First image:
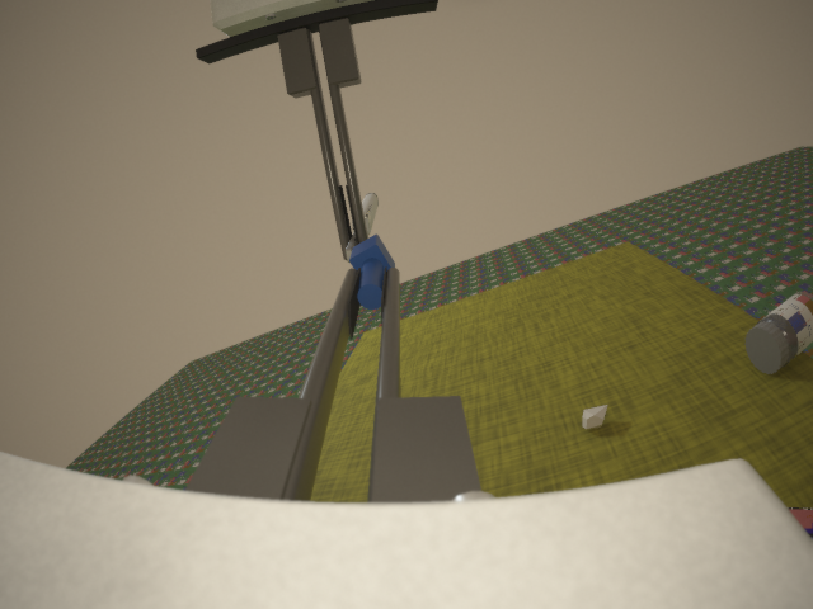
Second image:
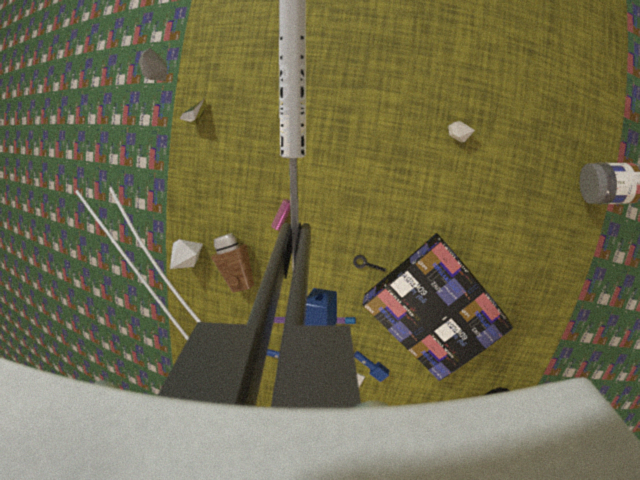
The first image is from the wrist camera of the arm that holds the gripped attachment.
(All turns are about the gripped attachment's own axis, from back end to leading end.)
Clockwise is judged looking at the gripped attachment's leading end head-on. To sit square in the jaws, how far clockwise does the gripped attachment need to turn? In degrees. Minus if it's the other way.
-28
